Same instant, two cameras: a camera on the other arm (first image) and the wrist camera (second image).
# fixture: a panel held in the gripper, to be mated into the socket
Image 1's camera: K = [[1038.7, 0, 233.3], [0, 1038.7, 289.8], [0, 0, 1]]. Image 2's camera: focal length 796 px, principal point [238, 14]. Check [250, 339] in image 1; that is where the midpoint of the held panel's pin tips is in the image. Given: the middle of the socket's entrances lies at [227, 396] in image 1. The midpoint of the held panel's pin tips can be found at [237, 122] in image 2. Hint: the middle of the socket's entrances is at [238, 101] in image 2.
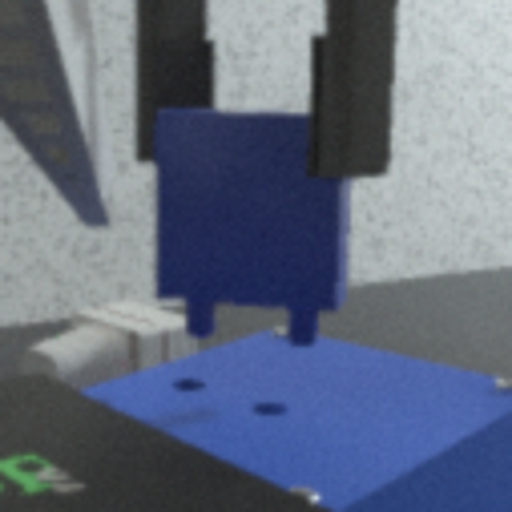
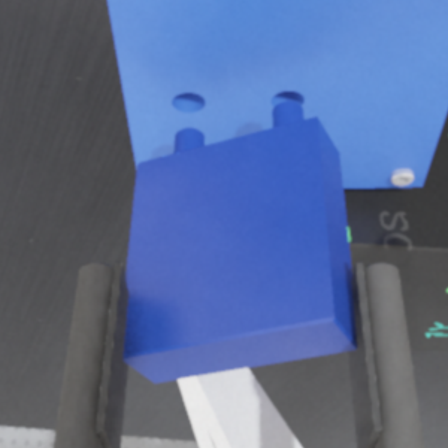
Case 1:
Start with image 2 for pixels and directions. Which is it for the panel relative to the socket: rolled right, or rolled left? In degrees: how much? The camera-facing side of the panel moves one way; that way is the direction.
left, 24°

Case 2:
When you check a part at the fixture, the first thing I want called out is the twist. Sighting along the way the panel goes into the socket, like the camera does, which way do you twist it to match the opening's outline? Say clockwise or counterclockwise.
clockwise

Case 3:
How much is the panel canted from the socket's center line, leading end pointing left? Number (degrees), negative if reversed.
-1

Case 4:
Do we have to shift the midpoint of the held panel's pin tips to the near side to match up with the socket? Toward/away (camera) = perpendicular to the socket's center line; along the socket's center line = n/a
no

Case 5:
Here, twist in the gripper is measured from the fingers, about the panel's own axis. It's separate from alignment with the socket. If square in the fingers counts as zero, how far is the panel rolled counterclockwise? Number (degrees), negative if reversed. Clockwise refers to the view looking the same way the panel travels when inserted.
24

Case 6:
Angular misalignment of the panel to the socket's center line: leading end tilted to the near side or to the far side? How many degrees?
far side, 2°
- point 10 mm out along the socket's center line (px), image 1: [228, 344]
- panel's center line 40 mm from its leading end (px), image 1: [256, 121]
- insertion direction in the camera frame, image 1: [-0.02, 0.97, 0.23]
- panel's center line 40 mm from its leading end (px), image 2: [237, 343]
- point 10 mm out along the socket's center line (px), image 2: [239, 145]
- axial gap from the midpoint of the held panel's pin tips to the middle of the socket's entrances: 9 mm
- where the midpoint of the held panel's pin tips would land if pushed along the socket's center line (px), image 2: [236, 81]
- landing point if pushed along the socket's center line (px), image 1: [249, 387]

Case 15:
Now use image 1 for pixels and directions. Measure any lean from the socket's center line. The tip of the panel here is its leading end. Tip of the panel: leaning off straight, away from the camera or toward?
Toward

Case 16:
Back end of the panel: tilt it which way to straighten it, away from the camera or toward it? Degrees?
Toward the camera, 2°
